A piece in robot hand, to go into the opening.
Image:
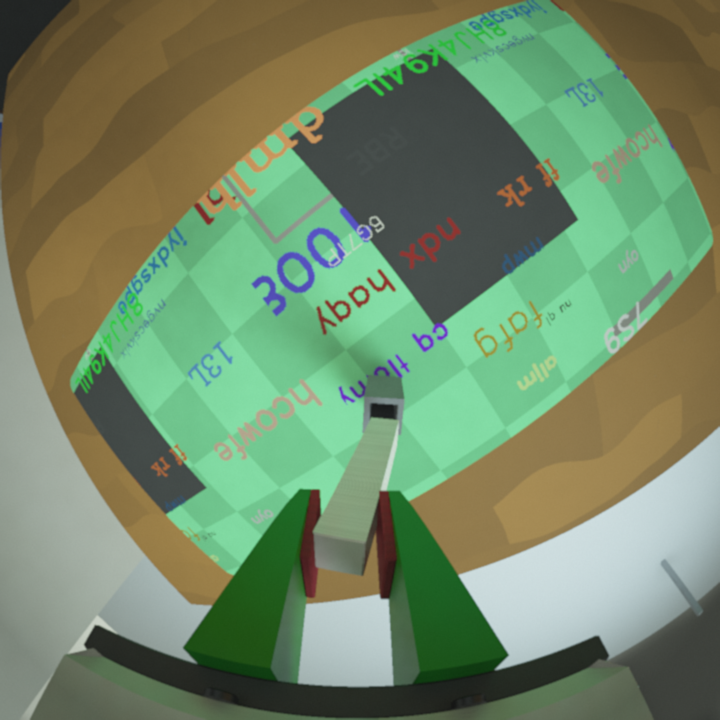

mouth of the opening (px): x=383, y=416
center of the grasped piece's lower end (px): x=384, y=431
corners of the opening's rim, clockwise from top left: x=370, y=403, x=397, y=404, x=395, y=429, x=368, y=427
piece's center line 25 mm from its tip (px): x=374, y=458
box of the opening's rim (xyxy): [368, 403, 397, 429]
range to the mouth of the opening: 14.6 cm
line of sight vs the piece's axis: 24°
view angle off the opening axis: 24°
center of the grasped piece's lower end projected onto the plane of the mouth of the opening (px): x=384, y=420
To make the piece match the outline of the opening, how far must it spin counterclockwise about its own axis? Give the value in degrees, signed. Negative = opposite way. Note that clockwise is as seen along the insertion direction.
-1
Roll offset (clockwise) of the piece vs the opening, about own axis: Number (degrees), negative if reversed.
-1
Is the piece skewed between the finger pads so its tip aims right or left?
right
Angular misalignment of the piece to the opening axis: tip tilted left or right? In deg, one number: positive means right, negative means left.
7
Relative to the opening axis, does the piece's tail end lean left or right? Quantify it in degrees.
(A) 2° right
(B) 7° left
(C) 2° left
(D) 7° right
B
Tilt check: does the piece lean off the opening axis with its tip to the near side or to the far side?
far side
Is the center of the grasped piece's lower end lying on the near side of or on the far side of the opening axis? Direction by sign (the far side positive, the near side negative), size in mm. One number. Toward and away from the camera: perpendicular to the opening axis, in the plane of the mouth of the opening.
2.0
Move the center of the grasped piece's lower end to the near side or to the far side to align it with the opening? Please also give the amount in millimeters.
2.0 mm to the near side
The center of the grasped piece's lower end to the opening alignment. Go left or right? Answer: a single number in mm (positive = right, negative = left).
-0.7
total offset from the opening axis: 2.2 mm
